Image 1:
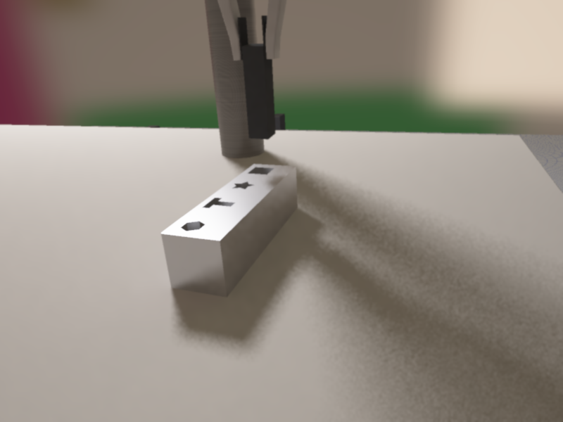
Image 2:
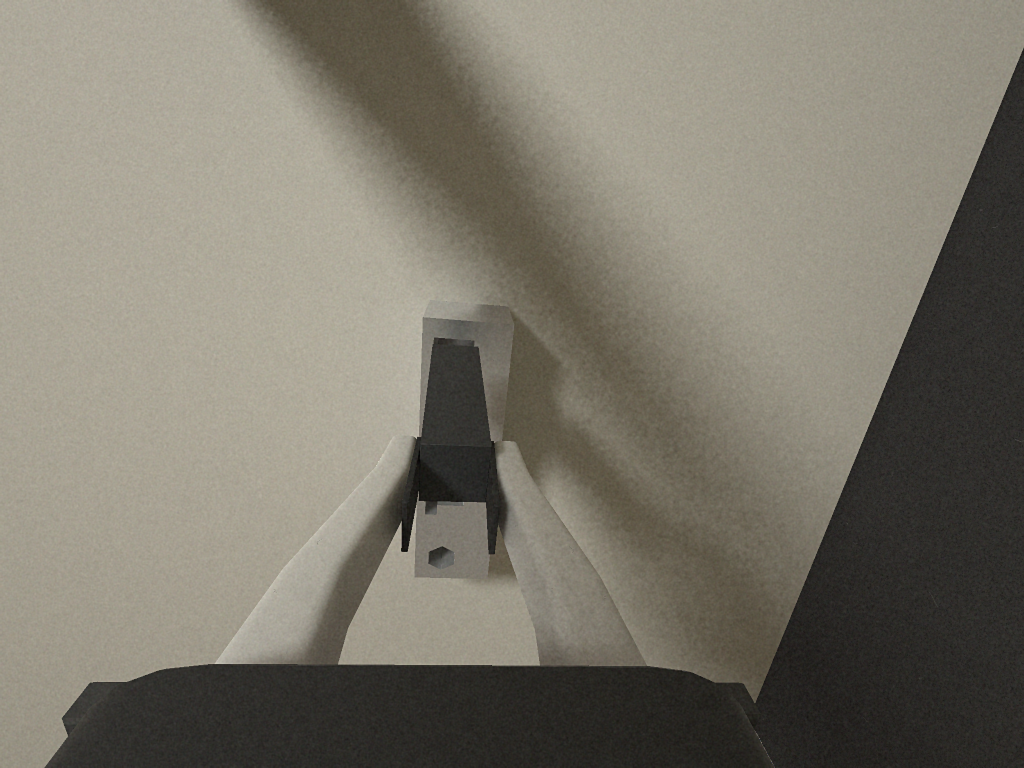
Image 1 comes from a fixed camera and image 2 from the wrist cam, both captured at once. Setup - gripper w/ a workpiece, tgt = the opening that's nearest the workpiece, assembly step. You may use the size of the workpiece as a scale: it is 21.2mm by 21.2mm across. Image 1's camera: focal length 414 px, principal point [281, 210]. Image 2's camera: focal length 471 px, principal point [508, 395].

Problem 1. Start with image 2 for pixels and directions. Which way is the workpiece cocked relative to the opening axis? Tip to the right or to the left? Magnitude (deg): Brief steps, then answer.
Tip at [454, 366]
50 mm back along its center line: [454, 416]
If it were straight, that would be at [450, 409]
The difference has a component of 5.2 px to the right
At about 2.68 px/mm, that's 5.2 / 2.68 = 1.9 mm
Its back end leans asin(1.9 / 50) = 2° that way, so its tip points to the left
Answer: 2° left
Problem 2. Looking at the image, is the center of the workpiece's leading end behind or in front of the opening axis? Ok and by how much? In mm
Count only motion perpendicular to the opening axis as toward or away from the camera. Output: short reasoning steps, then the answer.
Image 2: tip at [454, 366], opening at [453, 358]
Image 1: tip at [262, 135], opening at [260, 170]
Let g be the gap along the axis, d the offset away from image 2's camera, and s the offset to the right in image 2
s ≈ 1.1 mm
In image 2 it looks 3.7 mm out along the axis: 0.31 g + 0.95 d - 0.01 s = 3.7
In image 1 it looks 35.4 mm out along the axis: 0.95 g - 0.27 d - 0.13 s = 35.4
Solving: g = 35.3 mm, d = -7.6 mm
Answer: 7.6 mm in front
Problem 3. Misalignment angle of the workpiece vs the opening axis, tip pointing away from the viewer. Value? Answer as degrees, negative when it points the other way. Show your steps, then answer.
Tip at [454, 366]
50 mm back along its center line: [454, 416]
If it were straight, that would be at [450, 409]
The difference has a component of 7.3 px away from the viewer
At about 2.42 px/mm, that's 7.3 / 2.42 = 3.0 mm
Its back end leans asin(3.0 / 50) = 3° that way, so its tip points toward the viewer
Answer: -3
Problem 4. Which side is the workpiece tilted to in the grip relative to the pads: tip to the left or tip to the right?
left
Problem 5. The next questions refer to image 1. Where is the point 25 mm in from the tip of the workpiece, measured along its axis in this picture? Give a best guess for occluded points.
[260, 111]
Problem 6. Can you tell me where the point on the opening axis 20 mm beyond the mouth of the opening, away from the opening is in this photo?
[259, 152]
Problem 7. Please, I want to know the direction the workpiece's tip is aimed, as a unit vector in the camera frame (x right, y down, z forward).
[0.04, 0.89, 0.46]
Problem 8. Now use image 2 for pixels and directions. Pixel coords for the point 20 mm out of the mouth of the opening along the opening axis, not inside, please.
[451, 370]
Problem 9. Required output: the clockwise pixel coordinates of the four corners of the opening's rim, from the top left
[433, 337], [474, 340], [471, 378], [432, 375]
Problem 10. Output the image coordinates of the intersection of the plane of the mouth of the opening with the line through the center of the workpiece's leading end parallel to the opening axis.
[456, 345]
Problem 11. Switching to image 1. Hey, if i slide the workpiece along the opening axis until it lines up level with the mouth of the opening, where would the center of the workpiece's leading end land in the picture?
[264, 168]
